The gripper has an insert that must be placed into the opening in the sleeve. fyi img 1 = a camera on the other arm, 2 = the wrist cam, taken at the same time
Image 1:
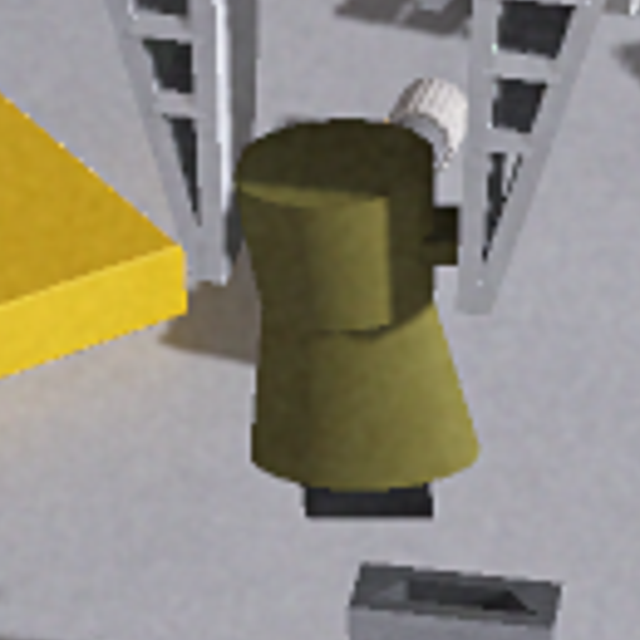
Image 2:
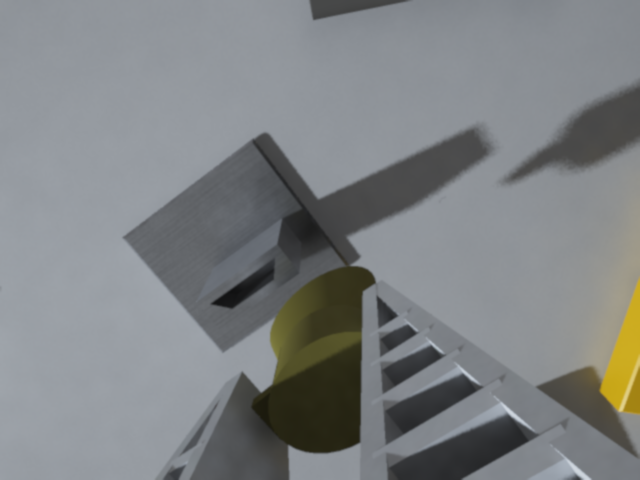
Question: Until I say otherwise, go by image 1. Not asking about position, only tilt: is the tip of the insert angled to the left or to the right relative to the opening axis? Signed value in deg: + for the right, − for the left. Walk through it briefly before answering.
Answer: Tip at (370, 513)
30 mm back along its center line: (346, 293)
If it were straight, that would be at (370, 286)
The difference has a component of 23.1 px to the left
At about 9.33 px/mm, that's 23.1 / 9.33 = 2.5 mm
Its rear end leans asin(2.5 / 30) = 5° that way, so its tip points to the right
Final answer: +5
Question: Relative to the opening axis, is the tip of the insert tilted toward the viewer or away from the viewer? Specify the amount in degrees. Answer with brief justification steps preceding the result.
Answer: If it were straight, the insert would be seen about 54° from end-on
It's seen about 52° from end-on
Its rear end leans 54 - 52 = 2° toward the viewer, so its tip points away from the viewer
Final answer: 2° away
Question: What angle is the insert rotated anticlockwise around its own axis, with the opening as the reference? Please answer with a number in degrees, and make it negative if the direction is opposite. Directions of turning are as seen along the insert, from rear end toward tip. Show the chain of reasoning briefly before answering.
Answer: Across its tip, its midline runs from (313, 512) to (429, 514)
Matched to the opening, that would run from (313, 511) to (428, 516)
So it's rolled about 3° anticlockwise
Final answer: +3
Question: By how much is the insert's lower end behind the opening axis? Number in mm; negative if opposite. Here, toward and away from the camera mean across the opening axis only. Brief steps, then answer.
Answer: Image 1: tip at (370, 513), opening at (455, 595)
Image 2: tip at (320, 299), opening at (247, 287)
Let g be the gap along the axis, d the offset away from image 1's camera, and s the offset to the right in image 1
s ≈ -9.8 mm
In image 1 it looks 9.2 mm out along the axis: 0.79 g + 0.62 d + 0.01 s = 9.2
In image 2 it looks 16.4 mm across the axis (right is positive): 0.89 d - 0.46 s = 16.4
Solving: g = 1.3 mm, d = 13.4 mm
Final answer: +13.4
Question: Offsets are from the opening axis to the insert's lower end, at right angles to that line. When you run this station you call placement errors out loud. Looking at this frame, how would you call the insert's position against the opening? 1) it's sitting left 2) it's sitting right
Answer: 1
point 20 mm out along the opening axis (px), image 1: (459, 446)
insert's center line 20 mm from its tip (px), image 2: (325, 330)
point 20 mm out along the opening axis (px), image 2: (236, 325)
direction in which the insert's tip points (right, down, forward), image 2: [-0.05, -0.19, 0.98]
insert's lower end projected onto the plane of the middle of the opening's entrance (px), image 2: (320, 297)
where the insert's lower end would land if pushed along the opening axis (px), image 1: (370, 522)
